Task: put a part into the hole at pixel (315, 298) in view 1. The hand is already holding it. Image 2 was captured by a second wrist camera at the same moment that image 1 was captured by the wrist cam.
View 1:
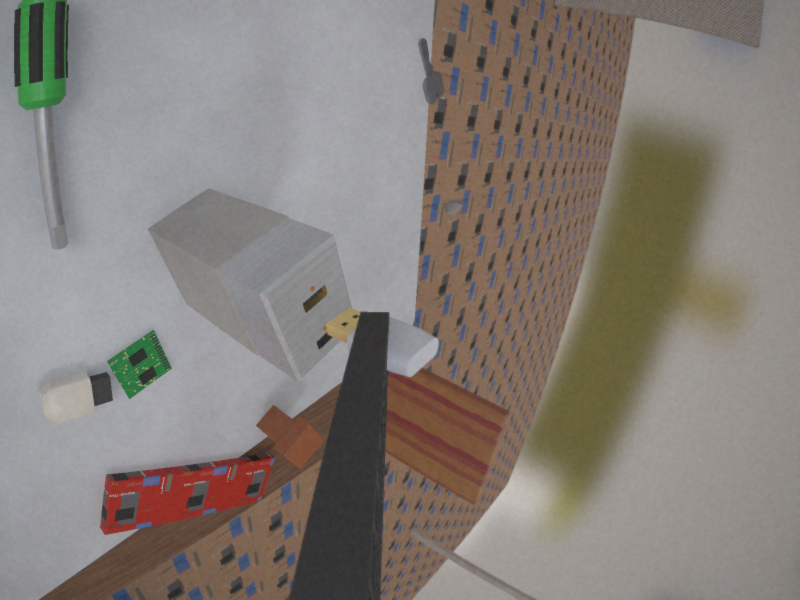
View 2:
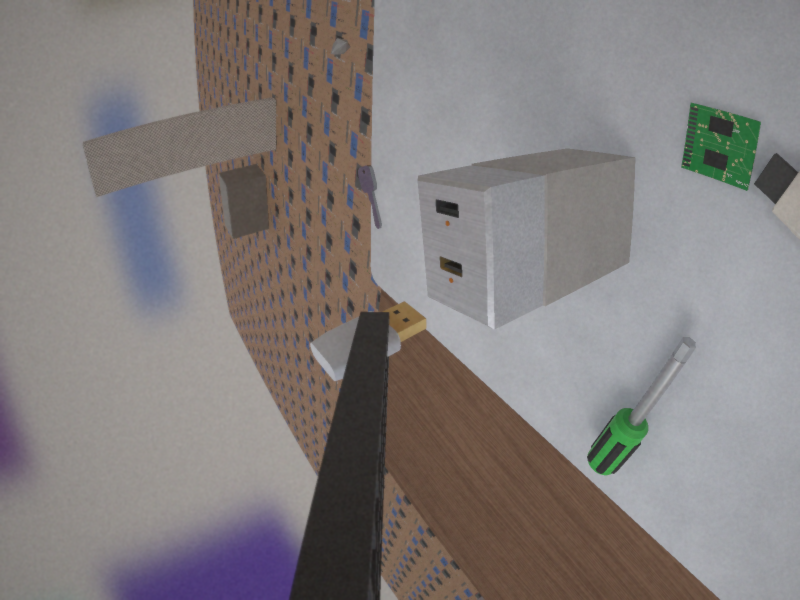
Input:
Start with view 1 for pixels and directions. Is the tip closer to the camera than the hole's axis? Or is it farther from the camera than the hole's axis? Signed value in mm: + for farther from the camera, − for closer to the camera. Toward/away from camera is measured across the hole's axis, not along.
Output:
-11.3
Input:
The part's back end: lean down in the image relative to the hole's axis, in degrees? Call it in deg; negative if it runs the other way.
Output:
-3
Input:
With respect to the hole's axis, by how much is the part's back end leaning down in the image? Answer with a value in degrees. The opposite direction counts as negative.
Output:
-3
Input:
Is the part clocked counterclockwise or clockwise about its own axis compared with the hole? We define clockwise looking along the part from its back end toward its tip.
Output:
Clockwise
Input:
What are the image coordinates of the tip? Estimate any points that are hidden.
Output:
(338, 320)
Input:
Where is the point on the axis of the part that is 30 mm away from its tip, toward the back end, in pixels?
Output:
(409, 351)
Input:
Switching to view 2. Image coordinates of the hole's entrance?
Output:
(450, 266)
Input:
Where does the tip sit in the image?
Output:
(415, 314)
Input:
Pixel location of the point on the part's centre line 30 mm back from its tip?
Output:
(337, 354)
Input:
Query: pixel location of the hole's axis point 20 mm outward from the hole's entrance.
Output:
(405, 282)
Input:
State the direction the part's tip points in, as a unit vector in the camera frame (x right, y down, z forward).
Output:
[0.81, -0.40, 0.42]
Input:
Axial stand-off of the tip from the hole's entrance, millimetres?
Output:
22.9 mm
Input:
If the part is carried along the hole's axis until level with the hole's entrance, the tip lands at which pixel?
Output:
(467, 293)
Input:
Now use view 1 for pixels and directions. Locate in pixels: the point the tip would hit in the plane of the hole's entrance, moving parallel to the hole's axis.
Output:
(294, 297)
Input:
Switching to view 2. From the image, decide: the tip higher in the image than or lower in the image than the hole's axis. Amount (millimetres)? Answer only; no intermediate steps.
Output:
Lower, 11.1 mm
